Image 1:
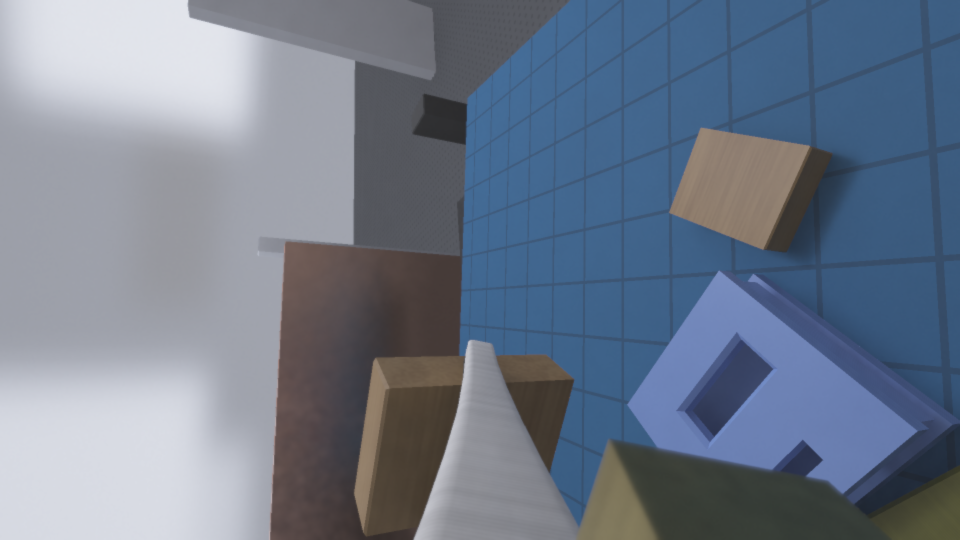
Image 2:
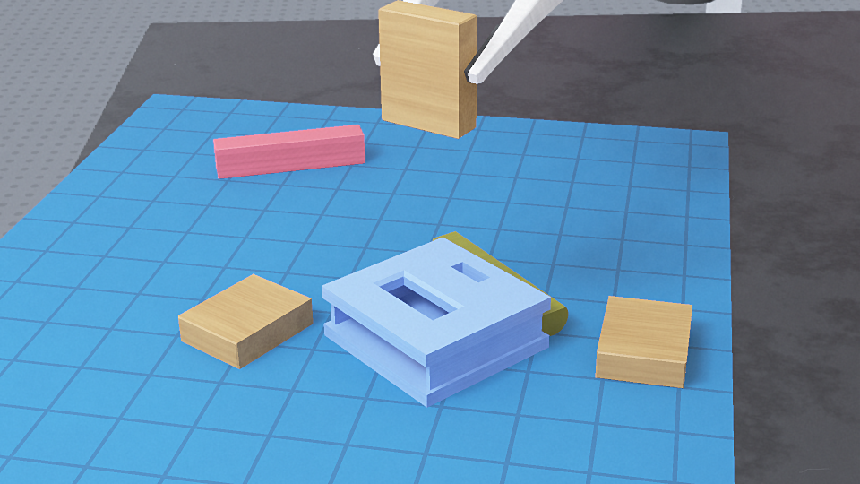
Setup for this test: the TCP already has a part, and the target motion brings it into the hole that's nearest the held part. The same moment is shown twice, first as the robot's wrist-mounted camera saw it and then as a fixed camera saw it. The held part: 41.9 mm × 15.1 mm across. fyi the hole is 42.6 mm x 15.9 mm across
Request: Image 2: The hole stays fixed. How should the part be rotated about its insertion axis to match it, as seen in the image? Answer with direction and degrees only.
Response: clockwise 18 degrees

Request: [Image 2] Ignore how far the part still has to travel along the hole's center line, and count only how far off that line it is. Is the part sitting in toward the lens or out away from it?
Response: out

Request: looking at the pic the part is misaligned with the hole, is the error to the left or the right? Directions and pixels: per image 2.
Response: to the right
